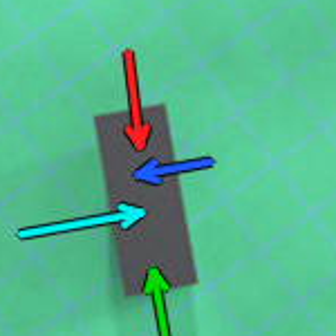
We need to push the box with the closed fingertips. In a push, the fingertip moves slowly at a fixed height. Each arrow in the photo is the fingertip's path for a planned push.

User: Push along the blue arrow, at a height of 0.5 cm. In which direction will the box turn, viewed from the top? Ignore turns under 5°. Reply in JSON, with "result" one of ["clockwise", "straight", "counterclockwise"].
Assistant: {"result": "counterclockwise"}
